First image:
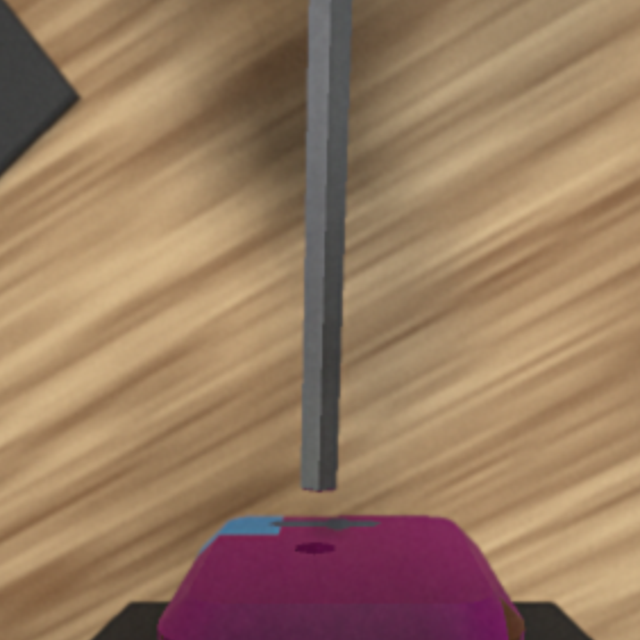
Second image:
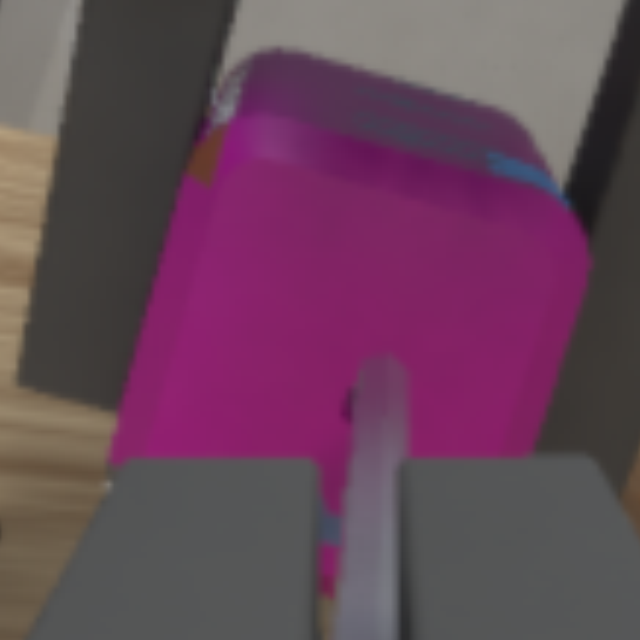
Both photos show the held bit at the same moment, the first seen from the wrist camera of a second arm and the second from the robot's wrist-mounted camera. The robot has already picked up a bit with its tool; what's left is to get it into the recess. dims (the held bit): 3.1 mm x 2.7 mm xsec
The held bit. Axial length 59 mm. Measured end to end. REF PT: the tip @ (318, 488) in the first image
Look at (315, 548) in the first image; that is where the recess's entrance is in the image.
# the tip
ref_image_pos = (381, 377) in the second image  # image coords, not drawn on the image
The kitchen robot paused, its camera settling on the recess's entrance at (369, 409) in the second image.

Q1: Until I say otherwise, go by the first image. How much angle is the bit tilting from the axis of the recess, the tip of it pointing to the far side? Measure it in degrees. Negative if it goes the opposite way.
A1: +0.6
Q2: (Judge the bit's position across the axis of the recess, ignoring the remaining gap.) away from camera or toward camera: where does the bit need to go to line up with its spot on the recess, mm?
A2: away from camera, 3.6 mm
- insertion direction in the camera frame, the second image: [0.02, -0.25, 0.97]
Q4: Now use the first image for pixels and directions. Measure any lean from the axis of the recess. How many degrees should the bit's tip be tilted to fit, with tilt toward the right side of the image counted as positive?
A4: 1.9°
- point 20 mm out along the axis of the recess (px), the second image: (373, 523)
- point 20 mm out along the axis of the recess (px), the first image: (312, 284)
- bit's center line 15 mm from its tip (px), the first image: (324, 272)
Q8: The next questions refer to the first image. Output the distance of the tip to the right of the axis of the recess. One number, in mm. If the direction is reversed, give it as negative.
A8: +0.3
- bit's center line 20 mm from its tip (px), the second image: (375, 484)
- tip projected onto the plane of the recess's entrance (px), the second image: (380, 351)
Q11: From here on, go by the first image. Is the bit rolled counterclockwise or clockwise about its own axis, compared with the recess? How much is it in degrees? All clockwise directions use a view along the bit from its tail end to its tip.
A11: 1.0° counterclockwise
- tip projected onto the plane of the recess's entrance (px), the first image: (319, 561)
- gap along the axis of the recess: 5.6 mm
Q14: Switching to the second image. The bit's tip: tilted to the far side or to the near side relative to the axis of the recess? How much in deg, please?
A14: 1.2° to the far side
